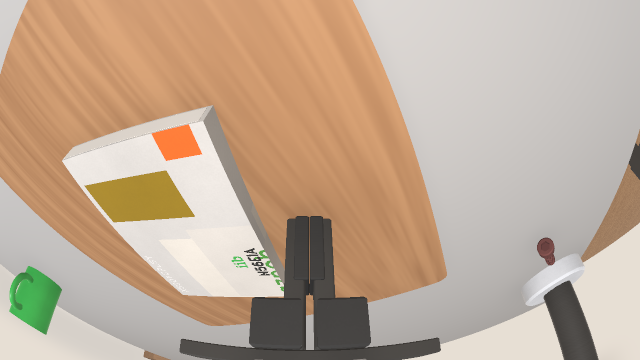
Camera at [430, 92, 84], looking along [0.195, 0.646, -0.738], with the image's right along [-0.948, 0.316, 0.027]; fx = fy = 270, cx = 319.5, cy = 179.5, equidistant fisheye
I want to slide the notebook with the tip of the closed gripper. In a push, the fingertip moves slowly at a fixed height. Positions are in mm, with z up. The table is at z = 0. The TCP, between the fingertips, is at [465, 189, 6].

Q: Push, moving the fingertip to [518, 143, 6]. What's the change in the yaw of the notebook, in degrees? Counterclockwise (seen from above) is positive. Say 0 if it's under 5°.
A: 30

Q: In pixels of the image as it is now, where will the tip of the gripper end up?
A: [165, 191]

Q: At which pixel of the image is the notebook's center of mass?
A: [188, 236]

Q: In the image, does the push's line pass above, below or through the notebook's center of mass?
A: Above it

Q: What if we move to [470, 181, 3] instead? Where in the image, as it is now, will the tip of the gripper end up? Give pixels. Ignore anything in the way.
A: [294, 216]

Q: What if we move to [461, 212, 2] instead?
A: [331, 245]

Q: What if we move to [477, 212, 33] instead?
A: [303, 301]

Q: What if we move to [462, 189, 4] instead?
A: [316, 224]

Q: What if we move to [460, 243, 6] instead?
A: [347, 275]
